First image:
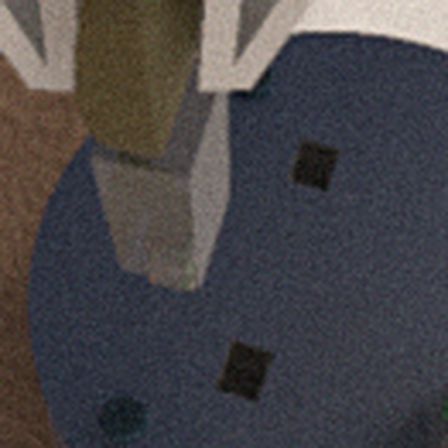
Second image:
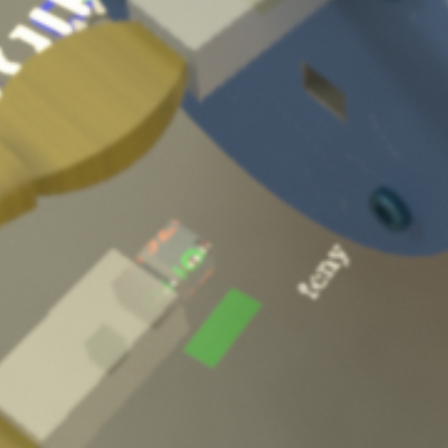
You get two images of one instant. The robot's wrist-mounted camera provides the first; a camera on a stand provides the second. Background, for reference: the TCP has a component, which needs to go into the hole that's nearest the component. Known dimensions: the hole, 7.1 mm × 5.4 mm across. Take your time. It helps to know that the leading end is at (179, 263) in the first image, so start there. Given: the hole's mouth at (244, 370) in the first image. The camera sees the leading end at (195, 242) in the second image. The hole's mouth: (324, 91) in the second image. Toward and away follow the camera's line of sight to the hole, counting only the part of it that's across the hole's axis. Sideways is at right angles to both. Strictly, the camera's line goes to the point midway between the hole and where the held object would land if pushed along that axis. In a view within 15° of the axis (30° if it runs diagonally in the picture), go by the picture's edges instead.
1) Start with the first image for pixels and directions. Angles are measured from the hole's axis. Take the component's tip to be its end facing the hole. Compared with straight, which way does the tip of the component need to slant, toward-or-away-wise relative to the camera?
Toward the camera

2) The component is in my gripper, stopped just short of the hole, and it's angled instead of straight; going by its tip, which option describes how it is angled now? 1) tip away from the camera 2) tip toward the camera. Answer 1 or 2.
1

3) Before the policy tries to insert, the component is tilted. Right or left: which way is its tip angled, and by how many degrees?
Right, 5 degrees

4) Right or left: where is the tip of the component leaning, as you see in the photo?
right

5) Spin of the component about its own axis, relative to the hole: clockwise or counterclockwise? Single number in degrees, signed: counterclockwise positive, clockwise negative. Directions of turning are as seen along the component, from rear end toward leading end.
2

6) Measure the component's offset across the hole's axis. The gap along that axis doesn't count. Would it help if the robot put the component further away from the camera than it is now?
No

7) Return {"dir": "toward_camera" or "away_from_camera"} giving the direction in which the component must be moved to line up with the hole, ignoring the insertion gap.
{"dir": "toward_camera"}

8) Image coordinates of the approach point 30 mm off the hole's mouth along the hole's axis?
(273, 258)

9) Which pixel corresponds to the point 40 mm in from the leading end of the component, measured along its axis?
(148, 38)

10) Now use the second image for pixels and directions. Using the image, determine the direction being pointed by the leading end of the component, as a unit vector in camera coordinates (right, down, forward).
[0.62, -0.61, 0.49]

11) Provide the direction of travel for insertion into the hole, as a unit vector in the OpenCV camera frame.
[0.70, -0.52, 0.49]

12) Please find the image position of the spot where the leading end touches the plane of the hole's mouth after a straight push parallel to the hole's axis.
(322, 137)

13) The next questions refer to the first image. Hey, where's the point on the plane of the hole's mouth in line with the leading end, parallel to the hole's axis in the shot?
(173, 342)

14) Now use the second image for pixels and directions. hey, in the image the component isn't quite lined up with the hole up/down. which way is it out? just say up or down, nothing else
down
